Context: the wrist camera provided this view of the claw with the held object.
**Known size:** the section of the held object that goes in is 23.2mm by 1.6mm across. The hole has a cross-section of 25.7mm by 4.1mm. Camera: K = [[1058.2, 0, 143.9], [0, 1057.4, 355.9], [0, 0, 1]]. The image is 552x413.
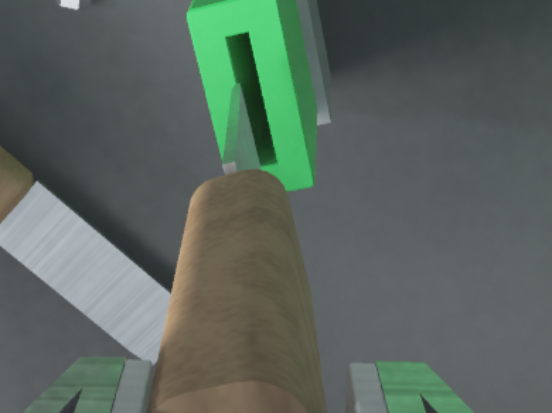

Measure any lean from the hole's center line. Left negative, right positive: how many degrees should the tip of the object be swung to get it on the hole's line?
1.9°

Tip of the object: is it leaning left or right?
Left.

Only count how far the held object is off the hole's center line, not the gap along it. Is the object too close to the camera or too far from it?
Too far

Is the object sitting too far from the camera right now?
Yes

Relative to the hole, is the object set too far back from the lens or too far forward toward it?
Too far back from the lens, 3.9 mm.

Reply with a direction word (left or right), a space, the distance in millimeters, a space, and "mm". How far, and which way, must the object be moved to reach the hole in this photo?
left 1.3 mm

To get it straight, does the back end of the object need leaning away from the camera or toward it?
Away from the camera

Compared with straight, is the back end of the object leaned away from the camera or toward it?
Toward the camera

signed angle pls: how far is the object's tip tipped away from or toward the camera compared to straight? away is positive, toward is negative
+8.5°
